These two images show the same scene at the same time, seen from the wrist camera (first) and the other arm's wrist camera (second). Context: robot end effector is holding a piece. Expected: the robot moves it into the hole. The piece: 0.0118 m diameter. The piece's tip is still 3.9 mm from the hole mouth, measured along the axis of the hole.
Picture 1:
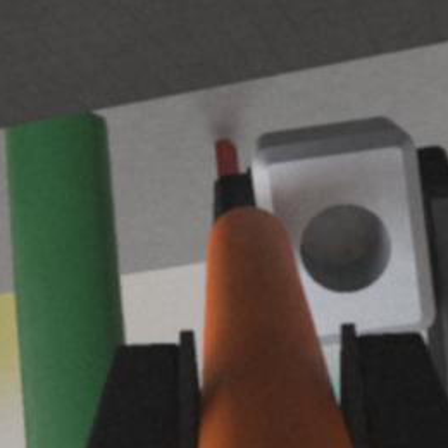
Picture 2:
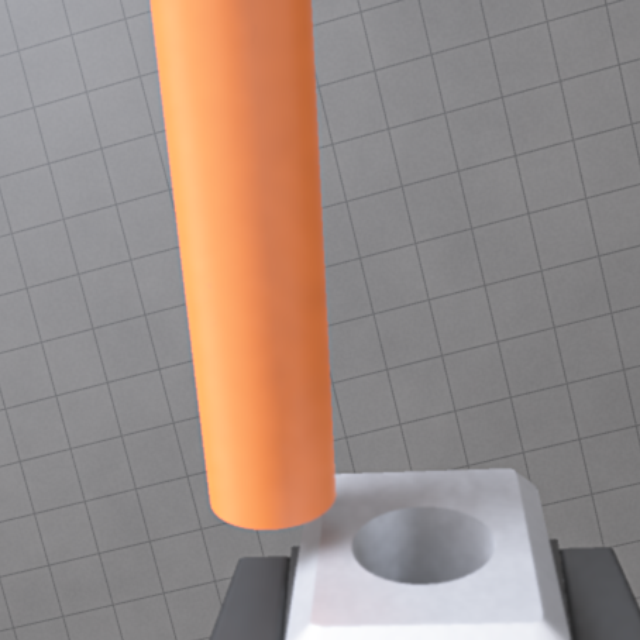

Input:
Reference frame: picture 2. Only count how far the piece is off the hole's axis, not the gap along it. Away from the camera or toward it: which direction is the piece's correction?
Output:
Toward the camera.

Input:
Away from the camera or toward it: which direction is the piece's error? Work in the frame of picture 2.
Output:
Away from the camera.

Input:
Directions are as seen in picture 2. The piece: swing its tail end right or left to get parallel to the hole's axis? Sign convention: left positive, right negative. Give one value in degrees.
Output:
+1
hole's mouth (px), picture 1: (345, 248)
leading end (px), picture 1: (248, 246)
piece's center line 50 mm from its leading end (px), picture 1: (259, 333)
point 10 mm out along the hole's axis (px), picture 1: (350, 262)
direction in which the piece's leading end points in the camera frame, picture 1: [0.02, -0.19, 0.98]
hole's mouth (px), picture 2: (423, 543)
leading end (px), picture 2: (273, 496)
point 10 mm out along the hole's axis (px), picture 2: (420, 447)
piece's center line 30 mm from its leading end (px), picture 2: (246, 170)
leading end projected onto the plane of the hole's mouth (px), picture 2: (277, 530)
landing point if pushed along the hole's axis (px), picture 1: (248, 241)
